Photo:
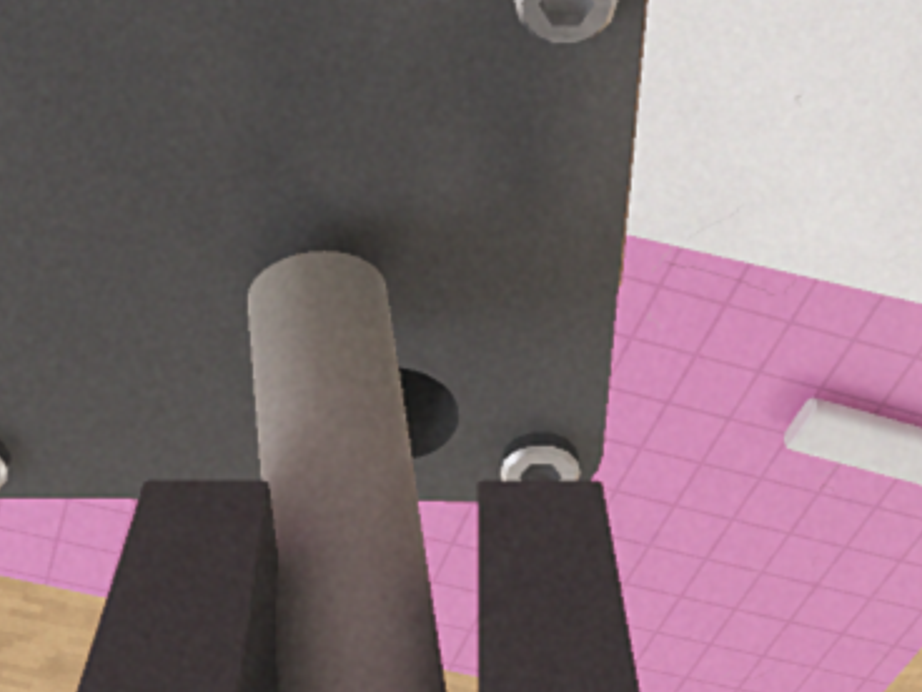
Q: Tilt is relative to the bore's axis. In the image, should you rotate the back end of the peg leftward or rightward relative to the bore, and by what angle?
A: Leftward, 10°

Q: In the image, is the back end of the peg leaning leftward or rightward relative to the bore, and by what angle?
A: Rightward, 10°

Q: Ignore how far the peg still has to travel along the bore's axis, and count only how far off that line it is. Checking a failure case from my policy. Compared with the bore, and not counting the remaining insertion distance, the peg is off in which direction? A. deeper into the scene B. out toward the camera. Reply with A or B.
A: B

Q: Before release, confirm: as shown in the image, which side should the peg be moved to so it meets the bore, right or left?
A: Right

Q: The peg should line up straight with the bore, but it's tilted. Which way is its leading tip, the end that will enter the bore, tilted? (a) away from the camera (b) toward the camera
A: b
